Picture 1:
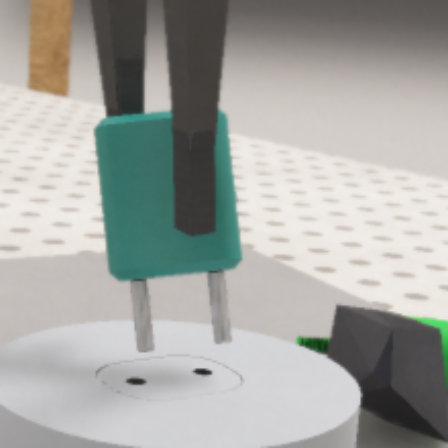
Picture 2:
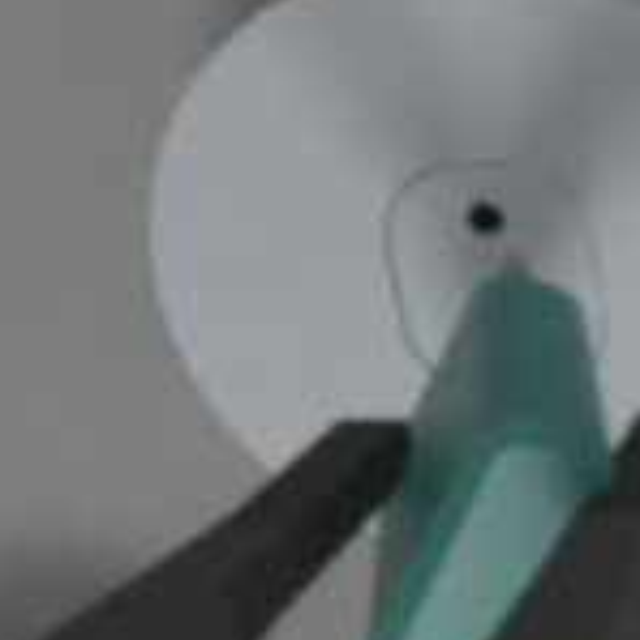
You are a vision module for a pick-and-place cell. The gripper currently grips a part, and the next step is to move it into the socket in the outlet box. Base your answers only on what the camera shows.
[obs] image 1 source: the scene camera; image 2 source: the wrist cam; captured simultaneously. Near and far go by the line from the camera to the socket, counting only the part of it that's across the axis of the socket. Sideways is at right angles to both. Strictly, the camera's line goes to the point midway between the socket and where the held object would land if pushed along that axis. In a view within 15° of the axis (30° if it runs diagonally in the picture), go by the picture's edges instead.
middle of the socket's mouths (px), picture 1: (170, 376)
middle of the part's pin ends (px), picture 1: (184, 347)
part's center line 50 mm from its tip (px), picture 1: (162, 144)
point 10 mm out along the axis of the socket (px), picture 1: (172, 337)
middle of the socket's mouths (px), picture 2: (496, 282)
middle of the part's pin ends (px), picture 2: (483, 329)
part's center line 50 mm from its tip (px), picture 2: (490, 535)
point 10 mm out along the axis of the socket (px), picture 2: (469, 314)
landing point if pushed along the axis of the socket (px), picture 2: (501, 307)
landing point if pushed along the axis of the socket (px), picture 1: (182, 374)
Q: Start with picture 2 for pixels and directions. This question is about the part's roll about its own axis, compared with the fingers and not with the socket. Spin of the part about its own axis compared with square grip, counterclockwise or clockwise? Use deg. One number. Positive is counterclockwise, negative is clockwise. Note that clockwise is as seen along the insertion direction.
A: -32
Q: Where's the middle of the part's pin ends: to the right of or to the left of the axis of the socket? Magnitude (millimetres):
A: right, 2.6 mm
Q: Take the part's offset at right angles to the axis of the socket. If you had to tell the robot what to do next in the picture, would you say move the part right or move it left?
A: I'd say move it left.
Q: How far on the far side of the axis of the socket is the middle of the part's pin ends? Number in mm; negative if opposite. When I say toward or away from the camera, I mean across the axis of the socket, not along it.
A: 2.7
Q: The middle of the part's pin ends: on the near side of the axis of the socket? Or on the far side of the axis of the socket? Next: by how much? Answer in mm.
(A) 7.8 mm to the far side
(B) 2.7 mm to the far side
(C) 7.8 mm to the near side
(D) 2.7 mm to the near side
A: B
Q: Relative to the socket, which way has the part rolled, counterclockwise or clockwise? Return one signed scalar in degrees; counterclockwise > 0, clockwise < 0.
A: -32
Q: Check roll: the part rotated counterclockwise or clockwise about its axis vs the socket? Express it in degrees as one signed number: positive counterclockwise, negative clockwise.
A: -32
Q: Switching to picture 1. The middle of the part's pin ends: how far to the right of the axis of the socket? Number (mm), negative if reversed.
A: 3.1
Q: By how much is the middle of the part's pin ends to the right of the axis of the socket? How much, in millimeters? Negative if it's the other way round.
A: 3.1
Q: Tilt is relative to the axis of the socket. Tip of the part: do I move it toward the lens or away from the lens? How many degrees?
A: Away from the lens, 18°
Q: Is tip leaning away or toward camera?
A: toward
